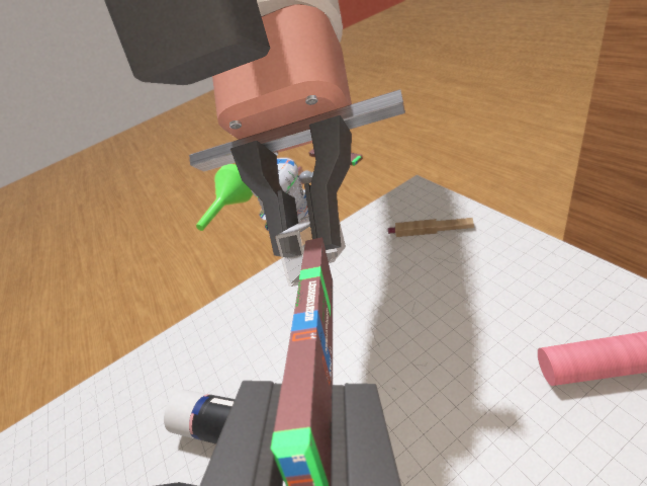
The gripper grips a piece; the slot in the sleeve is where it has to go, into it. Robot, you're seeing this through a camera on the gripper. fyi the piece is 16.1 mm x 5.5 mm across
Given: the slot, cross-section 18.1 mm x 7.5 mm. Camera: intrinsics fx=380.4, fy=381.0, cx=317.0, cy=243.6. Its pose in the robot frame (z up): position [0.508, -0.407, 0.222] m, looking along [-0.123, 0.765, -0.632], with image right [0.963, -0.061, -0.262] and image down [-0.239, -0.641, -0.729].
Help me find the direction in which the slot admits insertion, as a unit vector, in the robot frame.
[0.18, 0.84, -0.51]

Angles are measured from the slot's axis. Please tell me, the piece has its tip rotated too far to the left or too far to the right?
Too far to the left.

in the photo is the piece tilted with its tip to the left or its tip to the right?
left

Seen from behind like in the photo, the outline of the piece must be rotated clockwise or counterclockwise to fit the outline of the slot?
counterclockwise

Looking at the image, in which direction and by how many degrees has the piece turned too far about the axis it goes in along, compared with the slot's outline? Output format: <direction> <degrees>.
clockwise 3

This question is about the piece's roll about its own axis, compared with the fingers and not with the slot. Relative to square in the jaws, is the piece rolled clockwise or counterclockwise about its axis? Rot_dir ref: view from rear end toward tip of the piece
counterclockwise

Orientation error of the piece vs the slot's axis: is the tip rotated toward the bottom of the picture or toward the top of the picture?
up

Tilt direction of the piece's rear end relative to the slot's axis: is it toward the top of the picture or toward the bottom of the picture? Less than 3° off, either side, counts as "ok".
down

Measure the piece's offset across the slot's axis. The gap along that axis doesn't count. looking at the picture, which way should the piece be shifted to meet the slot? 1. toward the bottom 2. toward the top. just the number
1

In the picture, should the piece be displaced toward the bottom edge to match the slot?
Yes

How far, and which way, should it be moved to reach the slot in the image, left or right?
14.3 mm left

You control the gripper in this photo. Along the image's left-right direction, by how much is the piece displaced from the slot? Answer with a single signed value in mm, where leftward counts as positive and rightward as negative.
-14.3 mm

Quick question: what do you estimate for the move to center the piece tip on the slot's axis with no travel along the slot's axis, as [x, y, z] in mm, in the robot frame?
[-14.9, 1.8, -2.3]

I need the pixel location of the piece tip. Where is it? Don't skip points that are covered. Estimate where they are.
x=319, y=260

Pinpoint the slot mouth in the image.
x=293, y=259

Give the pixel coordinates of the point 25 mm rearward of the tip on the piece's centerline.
x=316, y=301

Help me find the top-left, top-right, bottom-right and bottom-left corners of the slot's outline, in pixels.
x=278, y=238, x=296, y=234, x=308, y=280, x=290, y=283

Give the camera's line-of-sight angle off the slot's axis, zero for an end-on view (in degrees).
24

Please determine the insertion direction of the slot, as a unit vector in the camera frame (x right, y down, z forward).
[0.25, -0.22, 0.94]

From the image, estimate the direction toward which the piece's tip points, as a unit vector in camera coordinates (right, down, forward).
[0.04, -0.40, 0.91]

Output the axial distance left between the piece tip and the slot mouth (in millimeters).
15.8

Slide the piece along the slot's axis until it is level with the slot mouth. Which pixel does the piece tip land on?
x=330, y=249

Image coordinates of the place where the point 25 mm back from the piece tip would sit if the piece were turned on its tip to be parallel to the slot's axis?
x=296, y=283

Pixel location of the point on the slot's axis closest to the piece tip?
x=279, y=271

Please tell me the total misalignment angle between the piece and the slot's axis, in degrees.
17
